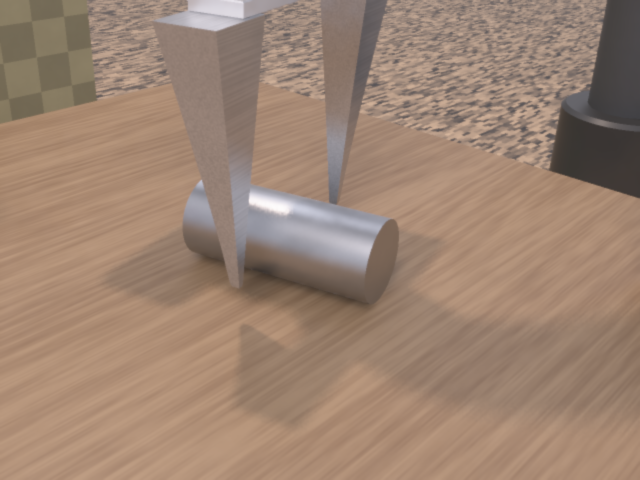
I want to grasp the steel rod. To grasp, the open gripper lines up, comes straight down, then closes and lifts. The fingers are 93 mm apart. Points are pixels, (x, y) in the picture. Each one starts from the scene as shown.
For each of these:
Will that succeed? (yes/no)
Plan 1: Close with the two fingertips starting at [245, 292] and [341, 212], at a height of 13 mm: yes
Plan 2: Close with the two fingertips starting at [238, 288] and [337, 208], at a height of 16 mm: yes
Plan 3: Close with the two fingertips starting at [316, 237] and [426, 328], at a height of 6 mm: no
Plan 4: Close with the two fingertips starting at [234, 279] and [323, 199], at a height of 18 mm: yes
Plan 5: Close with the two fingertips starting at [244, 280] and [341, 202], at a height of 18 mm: yes
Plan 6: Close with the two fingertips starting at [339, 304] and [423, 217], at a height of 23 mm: no
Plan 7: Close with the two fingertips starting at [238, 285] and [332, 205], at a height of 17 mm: yes
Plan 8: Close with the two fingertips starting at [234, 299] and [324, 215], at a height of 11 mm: yes
